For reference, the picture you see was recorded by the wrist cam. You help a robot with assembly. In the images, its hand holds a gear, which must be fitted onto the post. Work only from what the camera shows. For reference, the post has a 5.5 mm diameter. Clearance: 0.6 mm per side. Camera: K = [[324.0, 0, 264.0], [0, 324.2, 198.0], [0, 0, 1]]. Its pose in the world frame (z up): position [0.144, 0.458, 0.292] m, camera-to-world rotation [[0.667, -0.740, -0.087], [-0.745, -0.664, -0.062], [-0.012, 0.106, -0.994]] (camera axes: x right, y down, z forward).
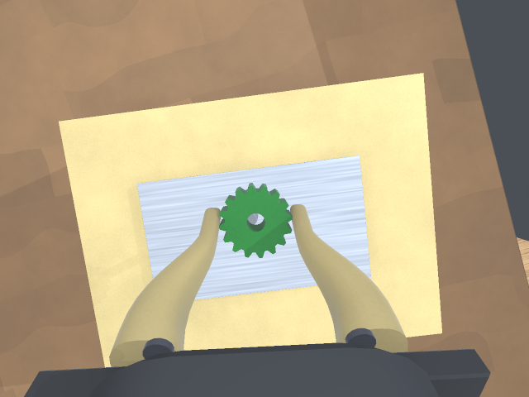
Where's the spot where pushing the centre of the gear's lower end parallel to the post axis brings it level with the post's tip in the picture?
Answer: x=255, y=215

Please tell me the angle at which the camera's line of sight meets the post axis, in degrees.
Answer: 10.2°

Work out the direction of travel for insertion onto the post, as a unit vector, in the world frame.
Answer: [0.00, 0.00, -1.00]

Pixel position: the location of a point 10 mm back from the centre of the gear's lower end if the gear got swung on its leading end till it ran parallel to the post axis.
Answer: x=254, y=220

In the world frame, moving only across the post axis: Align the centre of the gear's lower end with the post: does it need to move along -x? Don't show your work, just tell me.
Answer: Yes

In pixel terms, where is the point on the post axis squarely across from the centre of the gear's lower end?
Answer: x=250, y=219

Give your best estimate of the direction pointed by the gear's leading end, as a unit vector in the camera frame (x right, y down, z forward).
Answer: [-0.03, -0.15, 0.99]

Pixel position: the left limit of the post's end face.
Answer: x=245, y=219

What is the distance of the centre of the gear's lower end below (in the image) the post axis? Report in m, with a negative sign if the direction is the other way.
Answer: -0.0012

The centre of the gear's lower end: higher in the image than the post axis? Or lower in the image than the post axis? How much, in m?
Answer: Higher, 0.0012 m

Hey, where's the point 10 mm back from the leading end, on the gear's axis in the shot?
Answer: x=255, y=221

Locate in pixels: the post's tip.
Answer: x=250, y=219

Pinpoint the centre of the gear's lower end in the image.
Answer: x=255, y=216
